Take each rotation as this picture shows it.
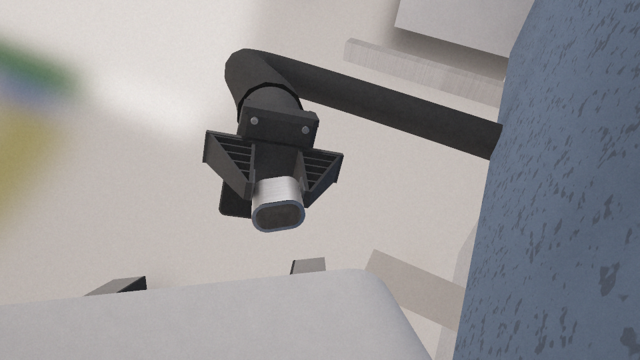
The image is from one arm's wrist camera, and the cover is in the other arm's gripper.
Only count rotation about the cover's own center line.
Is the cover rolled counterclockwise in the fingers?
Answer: Yes

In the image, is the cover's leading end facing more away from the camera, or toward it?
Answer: Toward

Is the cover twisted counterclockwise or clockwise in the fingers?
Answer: Counterclockwise
